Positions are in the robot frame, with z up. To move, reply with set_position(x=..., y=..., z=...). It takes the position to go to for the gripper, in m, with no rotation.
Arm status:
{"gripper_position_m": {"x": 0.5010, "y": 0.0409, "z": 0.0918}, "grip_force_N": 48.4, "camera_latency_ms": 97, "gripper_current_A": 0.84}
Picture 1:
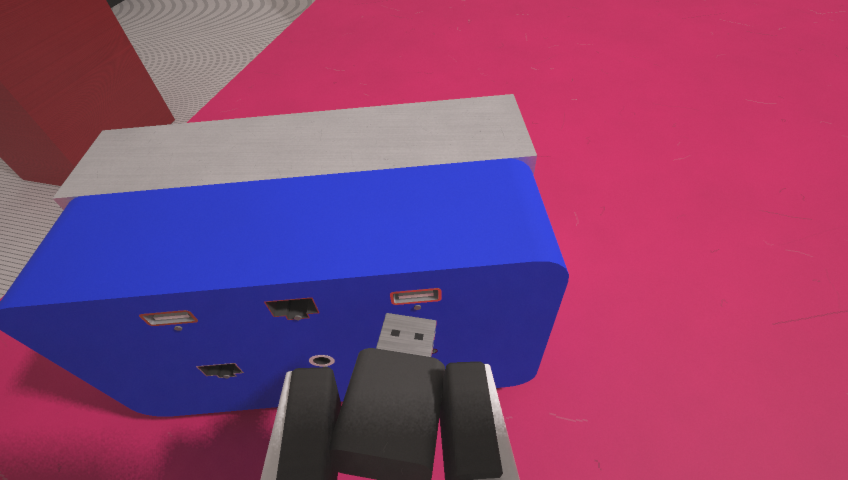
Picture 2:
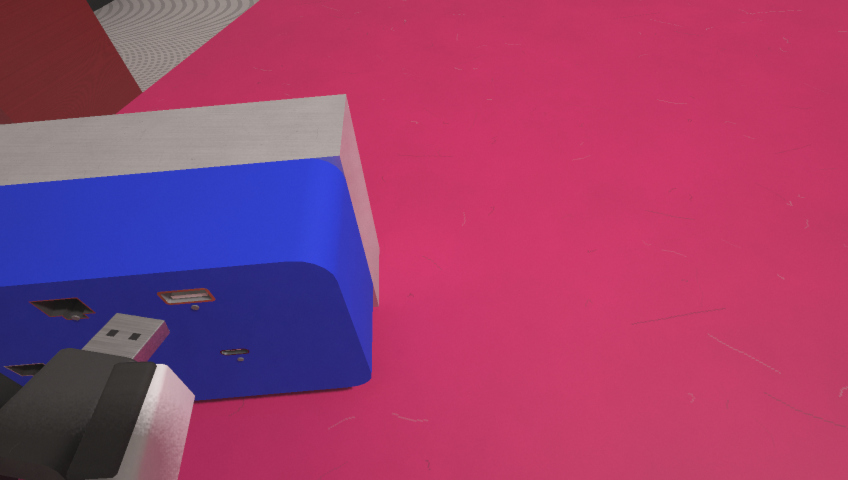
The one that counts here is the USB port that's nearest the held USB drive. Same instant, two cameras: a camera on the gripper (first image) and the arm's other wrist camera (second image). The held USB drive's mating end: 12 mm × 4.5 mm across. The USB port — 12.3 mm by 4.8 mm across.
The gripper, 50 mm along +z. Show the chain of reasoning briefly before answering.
Now at {"x": 0.5010, "y": 0.0409, "z": 0.0918}
Move by {"x": 0.0000, "y": 0.0000, "z": 0.0500}
x: 0.5010 + 0.0000 = 0.5010
y: 0.0409 + 0.0000 = 0.0409
z: 0.0918 + 0.0500 = 0.1418
Final answer: set_position(x=0.5010, y=0.0409, z=0.1418)
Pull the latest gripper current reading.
0.84 A
